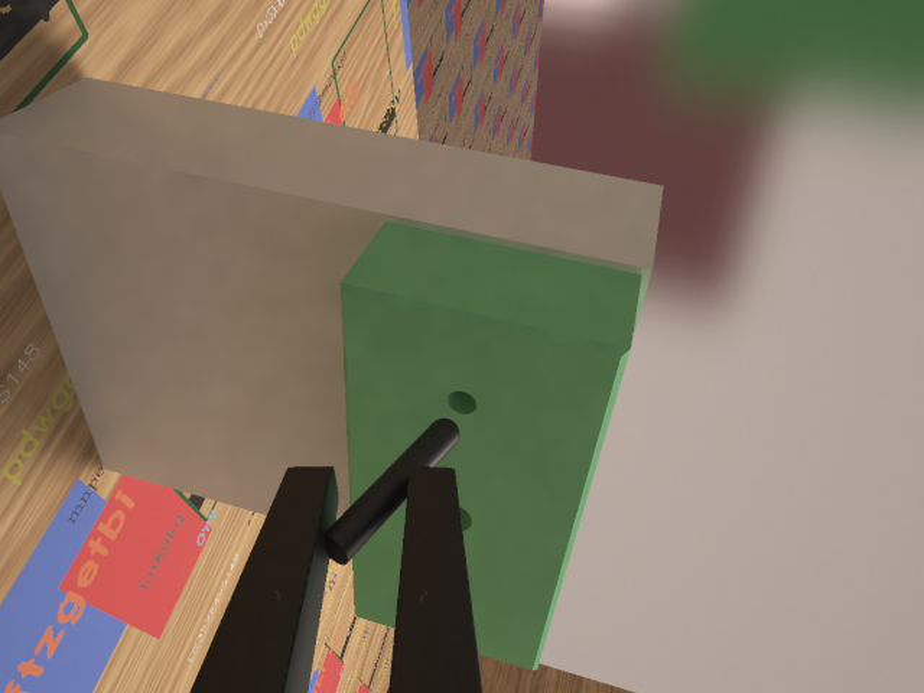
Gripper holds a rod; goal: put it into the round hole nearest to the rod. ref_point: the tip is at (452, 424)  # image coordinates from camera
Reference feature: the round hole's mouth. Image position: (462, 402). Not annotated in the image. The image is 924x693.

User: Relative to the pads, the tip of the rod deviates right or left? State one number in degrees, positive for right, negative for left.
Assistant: 32
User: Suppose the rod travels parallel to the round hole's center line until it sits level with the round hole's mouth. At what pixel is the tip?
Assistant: (467, 386)
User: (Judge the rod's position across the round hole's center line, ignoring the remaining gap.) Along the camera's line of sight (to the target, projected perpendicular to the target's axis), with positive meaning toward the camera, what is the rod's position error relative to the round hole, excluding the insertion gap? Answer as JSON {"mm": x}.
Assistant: {"mm": 4}
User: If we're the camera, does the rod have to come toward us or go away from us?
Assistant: away from us
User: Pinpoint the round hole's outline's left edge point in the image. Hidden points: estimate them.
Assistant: (447, 397)
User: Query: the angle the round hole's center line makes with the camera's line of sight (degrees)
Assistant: 45°
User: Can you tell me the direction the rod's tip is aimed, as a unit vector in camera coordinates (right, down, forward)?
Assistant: [0.54, -0.51, 0.67]
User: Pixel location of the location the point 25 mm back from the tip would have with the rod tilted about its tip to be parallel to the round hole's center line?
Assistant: (397, 561)
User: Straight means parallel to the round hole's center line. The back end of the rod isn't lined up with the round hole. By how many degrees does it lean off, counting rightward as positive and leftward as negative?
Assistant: -17°
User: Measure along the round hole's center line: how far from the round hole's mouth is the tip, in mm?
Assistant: 9 mm
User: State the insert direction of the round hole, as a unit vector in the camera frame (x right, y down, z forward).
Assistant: [0.27, -0.60, 0.75]
